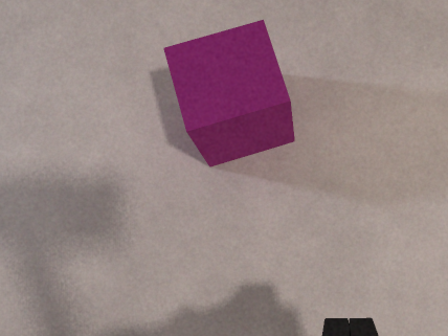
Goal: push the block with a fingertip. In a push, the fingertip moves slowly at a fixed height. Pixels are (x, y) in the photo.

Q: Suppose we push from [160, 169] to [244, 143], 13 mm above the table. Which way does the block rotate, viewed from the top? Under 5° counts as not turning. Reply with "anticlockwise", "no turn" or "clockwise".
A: anticlockwise
